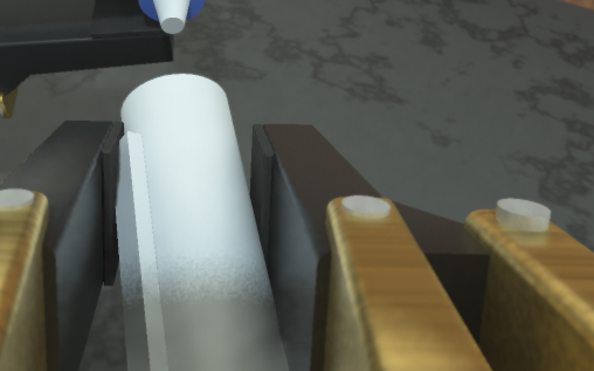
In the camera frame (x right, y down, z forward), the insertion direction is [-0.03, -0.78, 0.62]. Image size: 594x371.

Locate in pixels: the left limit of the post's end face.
(161, 26)

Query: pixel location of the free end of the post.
(172, 25)

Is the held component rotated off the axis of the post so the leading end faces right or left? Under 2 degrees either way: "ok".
left

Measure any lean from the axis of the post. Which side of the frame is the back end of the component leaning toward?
Right

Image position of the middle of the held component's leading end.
(174, 108)

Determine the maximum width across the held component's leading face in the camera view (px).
106 px

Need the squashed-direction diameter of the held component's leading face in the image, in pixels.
66 px

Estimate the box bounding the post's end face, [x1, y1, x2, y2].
[161, 17, 184, 33]

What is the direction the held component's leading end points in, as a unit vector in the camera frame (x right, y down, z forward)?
[-0.13, -0.77, 0.63]

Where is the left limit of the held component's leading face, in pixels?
(121, 114)

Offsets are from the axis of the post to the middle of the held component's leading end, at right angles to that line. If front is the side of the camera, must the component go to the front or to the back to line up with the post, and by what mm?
To the front, 3.6 mm.

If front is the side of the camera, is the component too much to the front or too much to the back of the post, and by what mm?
Too much to the back, 3.6 mm.

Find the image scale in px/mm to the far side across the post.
3.8

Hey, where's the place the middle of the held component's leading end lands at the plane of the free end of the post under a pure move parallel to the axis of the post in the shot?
(171, 39)

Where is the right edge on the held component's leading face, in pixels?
(226, 102)

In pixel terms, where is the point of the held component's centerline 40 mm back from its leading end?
(211, 339)
